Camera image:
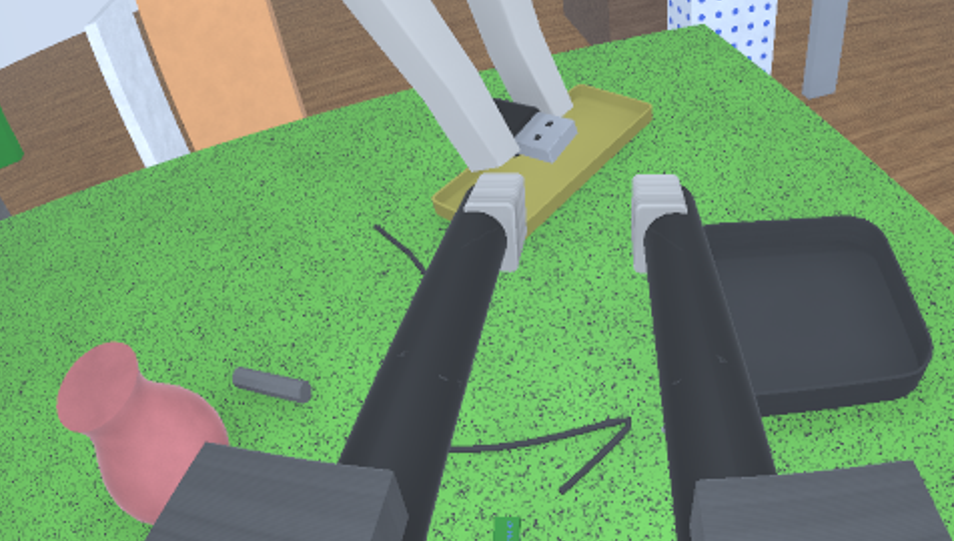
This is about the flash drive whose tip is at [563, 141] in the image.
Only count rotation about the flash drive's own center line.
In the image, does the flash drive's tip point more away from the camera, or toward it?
Toward
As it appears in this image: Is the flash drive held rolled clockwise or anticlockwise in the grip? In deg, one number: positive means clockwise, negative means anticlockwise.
-11
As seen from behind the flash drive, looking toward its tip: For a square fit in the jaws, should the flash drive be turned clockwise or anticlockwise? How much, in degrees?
Anticlockwise, 11 degrees
